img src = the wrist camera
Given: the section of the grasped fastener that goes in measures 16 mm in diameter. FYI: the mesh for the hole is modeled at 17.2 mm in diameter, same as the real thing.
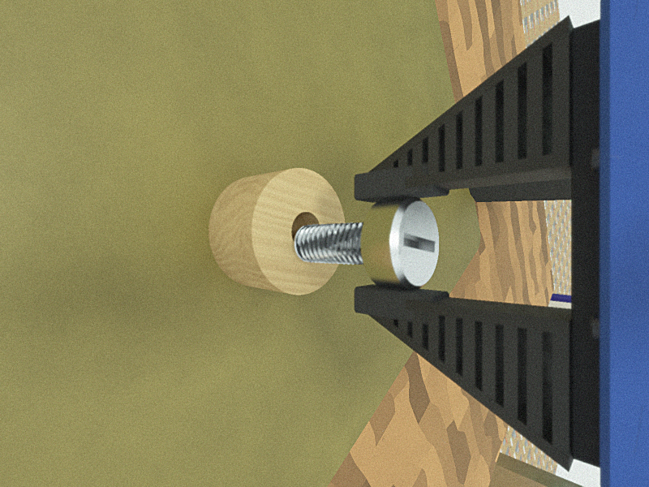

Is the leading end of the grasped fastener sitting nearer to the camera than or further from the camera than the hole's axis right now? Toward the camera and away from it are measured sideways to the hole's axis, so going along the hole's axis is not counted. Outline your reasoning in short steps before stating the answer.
Tip at (306, 243), hole at (306, 231)
Gap along the axis ≈ 1.3 mm
Pushed straight in, it lands at (304, 243)
Its miss has a component of 1.8 px nearer to the camera
Scale that way ≈ 1.71 px/mm
Offset = 1.8 / 1.71 = 1.1 mm
=> Nearer

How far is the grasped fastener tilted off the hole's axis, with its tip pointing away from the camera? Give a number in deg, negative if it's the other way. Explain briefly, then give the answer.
If it were straight, the grasped fastener would be seen about 43° from end-on
It's seen about 44° from end-on
Its rear end leans 44 - 43 = 1° further from the camera, so its tip points nearer to the camera
=> -1

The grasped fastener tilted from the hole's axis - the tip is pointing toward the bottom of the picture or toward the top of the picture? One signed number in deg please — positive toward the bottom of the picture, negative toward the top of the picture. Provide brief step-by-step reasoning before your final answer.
Tip at (306, 243)
50 mm back along its center line: (412, 243)
If it were straight, that would be at (411, 247)
The difference has a component of 3.9 px toward the top of the picture
At about 3.06 px/mm, that's 3.9 / 3.06 = 1.3 mm
Its rear end leans asin(1.3 / 50) = 1° that way, so its tip points toward the bottom of the picture
=> 1
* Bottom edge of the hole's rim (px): (306, 251)
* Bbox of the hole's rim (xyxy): [291, 211, 320, 251]
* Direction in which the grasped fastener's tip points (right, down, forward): [-0.73, 0.00, 0.68]
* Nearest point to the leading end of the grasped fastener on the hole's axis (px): (308, 231)
